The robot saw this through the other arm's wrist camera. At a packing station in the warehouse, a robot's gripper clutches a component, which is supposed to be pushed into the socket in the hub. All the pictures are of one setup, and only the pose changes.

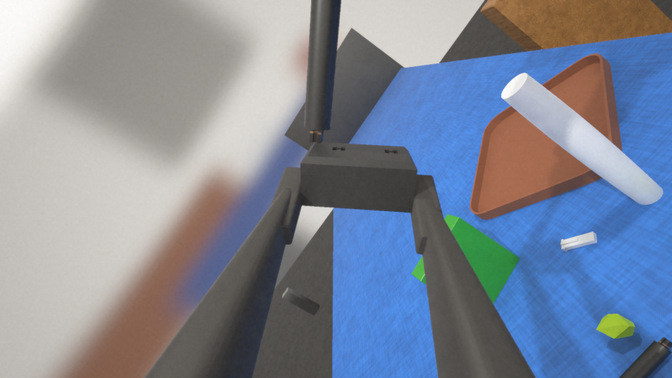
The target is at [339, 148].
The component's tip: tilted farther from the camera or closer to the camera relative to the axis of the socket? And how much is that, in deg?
Closer, 0.4°
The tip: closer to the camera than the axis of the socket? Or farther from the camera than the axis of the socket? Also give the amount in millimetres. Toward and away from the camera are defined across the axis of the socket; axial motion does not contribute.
Farther, 5.2 mm
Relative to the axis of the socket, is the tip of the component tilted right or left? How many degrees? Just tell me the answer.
Left, 3.3°
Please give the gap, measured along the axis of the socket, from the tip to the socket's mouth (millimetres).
0.9 mm

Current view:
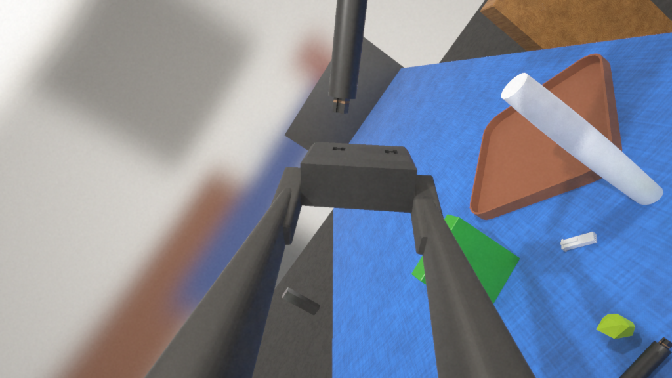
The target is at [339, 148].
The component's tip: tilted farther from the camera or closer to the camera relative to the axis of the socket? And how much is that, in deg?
Closer, 1.4°
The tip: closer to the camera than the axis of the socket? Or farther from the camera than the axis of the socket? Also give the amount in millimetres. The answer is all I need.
Farther, 1.9 mm
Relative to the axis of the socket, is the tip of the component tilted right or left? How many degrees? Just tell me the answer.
Left, 3.9°
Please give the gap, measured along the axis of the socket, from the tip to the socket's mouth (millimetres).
11.7 mm

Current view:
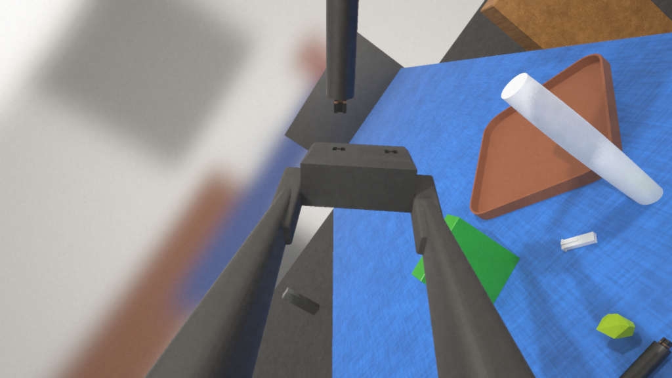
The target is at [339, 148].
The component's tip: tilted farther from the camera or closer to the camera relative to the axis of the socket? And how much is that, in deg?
Farther, 9.2°
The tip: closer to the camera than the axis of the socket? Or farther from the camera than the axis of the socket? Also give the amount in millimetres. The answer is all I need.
Farther, 1.8 mm
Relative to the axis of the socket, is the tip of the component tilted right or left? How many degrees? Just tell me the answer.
Right, 0.7°
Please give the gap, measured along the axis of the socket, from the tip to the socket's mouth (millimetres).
12.1 mm

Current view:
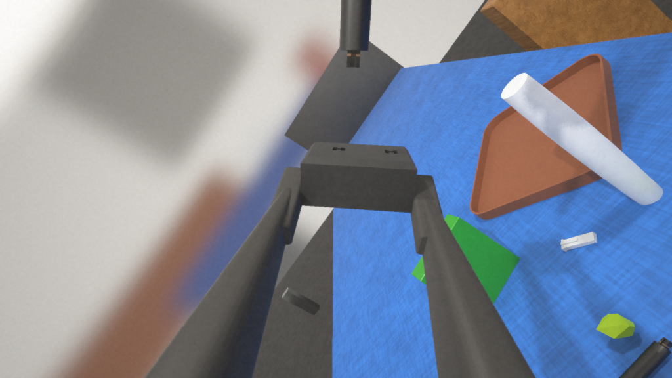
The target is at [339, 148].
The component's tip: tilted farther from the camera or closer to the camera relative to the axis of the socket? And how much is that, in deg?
0.0°
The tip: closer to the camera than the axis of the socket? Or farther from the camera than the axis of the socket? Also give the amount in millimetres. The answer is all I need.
Farther, 3.2 mm
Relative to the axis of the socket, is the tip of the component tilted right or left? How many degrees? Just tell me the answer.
0.0°
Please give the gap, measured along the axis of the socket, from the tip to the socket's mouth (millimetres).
25.7 mm

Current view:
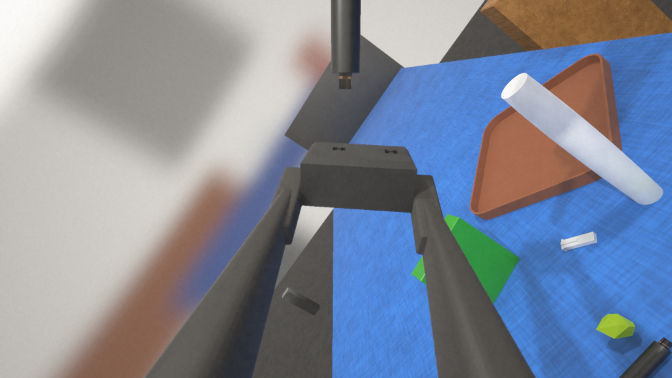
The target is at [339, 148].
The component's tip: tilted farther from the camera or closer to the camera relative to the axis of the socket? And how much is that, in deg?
Closer, 4.3°
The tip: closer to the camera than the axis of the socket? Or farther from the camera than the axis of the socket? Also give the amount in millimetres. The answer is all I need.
Farther, 2.5 mm
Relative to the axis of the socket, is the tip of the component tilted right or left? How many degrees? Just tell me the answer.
Right, 2.2°
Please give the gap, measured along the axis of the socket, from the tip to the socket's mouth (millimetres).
19.0 mm

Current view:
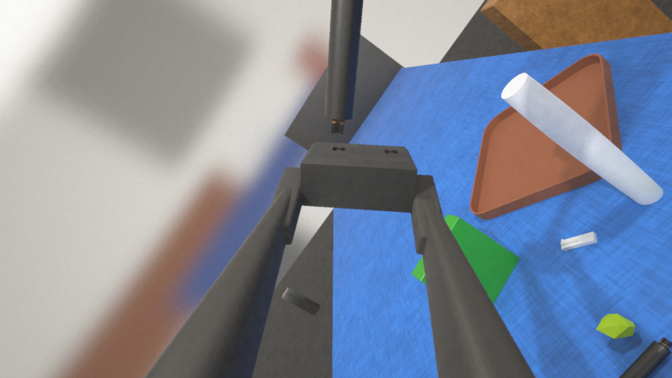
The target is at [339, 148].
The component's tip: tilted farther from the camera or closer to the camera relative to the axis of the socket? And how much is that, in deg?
Farther, 0.1°
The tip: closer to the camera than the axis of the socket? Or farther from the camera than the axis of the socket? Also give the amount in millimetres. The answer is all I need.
Closer, 0.8 mm
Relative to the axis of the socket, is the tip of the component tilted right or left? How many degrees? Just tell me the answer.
Left, 2.1°
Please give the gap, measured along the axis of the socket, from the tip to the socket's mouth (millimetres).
5.7 mm
